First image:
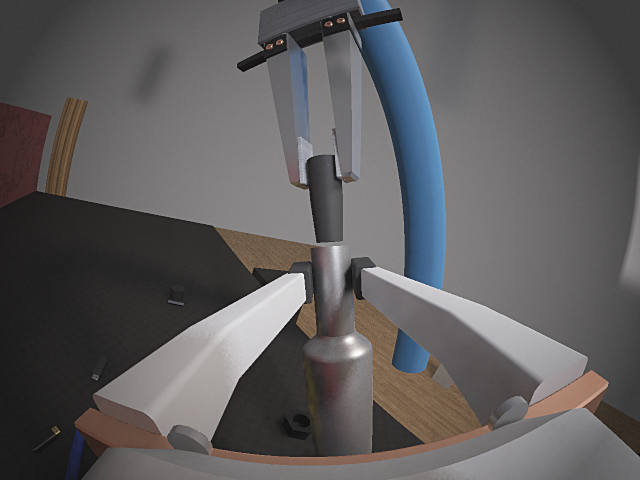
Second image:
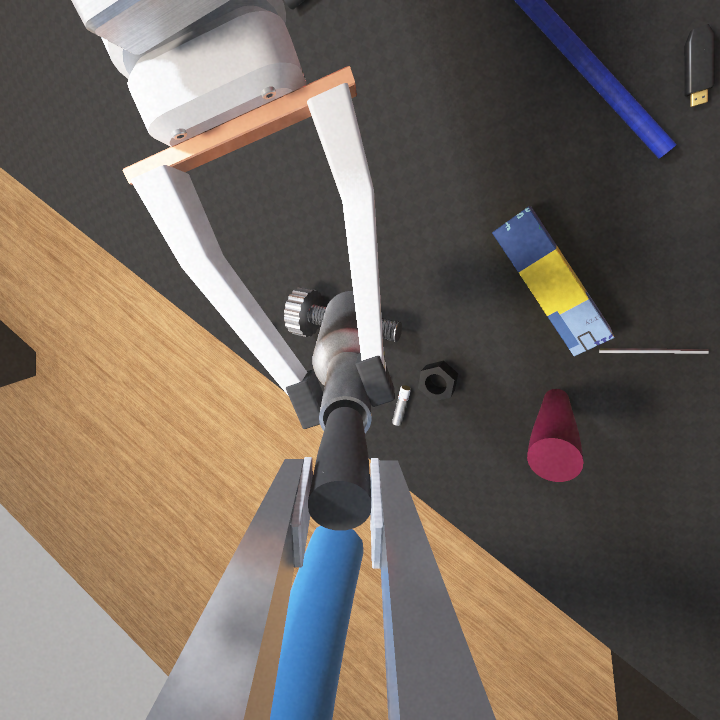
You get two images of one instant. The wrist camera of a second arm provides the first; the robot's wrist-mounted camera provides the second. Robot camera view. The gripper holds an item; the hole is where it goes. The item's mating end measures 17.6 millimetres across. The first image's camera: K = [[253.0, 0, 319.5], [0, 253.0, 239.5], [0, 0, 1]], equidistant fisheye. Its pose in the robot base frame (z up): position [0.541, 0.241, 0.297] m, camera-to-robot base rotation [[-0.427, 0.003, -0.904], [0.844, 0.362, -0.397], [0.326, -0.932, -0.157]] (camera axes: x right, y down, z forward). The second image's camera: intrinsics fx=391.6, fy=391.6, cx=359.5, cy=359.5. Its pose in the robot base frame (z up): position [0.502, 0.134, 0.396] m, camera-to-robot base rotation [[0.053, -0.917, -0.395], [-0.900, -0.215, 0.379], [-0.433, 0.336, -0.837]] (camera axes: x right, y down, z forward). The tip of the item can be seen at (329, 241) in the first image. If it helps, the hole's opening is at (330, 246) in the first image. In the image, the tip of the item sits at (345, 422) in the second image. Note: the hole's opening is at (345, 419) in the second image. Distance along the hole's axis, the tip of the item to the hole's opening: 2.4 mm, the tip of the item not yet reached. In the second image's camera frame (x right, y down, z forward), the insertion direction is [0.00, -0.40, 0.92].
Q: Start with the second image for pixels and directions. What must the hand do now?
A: It's lined up and straight, so push it straight in.
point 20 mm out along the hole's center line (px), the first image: (327, 208)
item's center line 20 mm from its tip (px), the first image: (326, 204)
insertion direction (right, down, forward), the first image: [0.07, 1.00, -0.03]
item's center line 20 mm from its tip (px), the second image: (343, 453)
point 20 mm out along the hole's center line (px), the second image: (343, 449)
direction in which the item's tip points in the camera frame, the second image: [0.00, -0.40, 0.92]
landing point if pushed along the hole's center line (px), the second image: (345, 419)
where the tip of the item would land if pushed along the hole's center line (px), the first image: (330, 246)
